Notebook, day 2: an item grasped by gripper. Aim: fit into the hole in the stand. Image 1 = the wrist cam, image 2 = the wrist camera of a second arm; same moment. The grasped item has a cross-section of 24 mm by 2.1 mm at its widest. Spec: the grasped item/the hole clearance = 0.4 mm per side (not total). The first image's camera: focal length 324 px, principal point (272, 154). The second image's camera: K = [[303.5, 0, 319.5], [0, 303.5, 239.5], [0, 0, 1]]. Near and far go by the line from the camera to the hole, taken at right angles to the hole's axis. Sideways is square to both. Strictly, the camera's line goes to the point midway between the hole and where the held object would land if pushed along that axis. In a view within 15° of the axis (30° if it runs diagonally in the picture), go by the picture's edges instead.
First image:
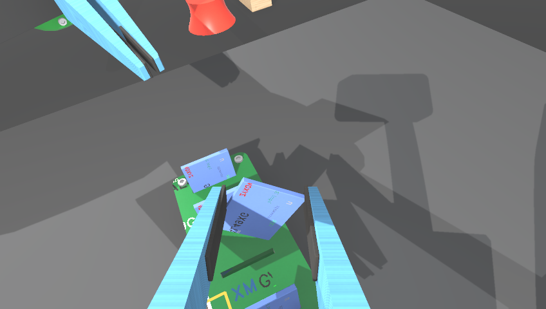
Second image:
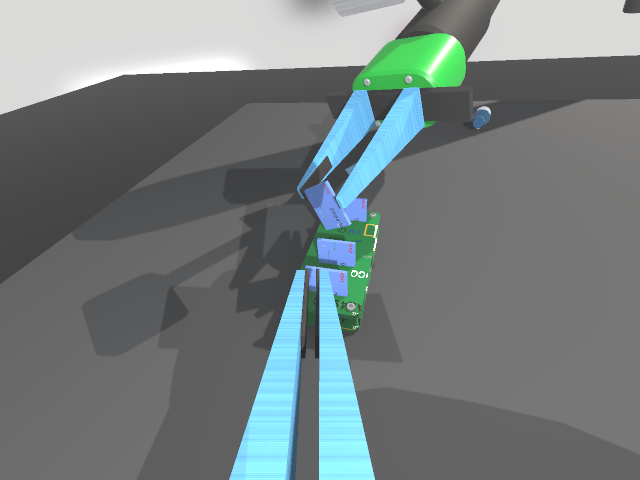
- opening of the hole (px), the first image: (248, 262)
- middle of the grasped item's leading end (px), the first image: (242, 232)
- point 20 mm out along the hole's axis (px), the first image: (238, 240)
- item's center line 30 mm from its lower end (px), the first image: (273, 191)
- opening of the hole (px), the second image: (344, 239)
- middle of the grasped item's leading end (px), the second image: (338, 227)
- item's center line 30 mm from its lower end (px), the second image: (316, 188)
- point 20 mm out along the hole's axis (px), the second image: (343, 216)
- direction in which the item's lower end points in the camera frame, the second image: [0.49, 0.83, 0.27]
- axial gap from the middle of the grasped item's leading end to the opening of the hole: 15.1 mm
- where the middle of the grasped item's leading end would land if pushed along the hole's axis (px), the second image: (339, 244)
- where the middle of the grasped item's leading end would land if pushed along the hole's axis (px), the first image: (248, 248)

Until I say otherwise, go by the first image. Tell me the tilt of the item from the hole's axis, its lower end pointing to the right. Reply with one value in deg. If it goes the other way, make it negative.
-30

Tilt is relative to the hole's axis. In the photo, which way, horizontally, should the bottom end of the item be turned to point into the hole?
Right

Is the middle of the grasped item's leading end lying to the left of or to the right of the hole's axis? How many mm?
right, 2.6 mm

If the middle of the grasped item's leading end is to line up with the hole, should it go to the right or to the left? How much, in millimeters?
left, 2.6 mm

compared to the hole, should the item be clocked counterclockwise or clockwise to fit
counterclockwise

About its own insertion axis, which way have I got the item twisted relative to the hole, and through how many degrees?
Clockwise, through 24 degrees.

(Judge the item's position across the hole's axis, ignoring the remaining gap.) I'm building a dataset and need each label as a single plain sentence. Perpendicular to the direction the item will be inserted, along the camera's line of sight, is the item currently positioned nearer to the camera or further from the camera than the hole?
It is positioned further from the camera.

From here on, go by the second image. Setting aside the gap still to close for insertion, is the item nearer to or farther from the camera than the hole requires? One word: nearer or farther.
nearer

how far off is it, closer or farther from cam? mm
closer, 5.1 mm
